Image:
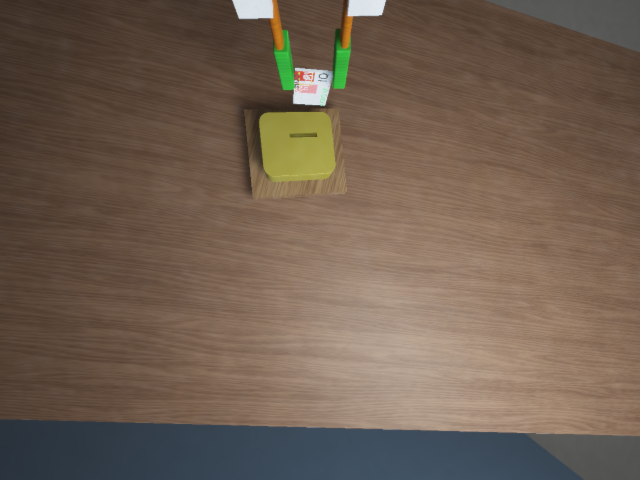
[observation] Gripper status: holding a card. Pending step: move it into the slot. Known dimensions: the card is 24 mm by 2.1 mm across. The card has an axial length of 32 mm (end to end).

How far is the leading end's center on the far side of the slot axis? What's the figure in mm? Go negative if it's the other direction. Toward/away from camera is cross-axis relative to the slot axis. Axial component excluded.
3.6
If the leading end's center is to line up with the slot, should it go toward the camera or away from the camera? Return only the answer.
toward
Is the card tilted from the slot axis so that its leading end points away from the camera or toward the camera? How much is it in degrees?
0°
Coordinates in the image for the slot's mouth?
(303, 135)
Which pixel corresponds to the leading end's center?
(309, 103)
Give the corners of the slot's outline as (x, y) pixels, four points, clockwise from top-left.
(289, 133), (316, 132), (317, 136), (289, 137)
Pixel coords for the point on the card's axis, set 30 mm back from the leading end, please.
(313, 73)
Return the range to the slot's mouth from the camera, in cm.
23.6 cm
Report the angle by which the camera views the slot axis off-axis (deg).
27°
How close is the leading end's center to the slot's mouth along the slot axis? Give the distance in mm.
42.5 mm
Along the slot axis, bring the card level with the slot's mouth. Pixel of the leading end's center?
(304, 131)
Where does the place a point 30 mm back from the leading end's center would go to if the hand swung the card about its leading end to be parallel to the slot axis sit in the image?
(314, 73)
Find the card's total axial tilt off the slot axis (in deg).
0°
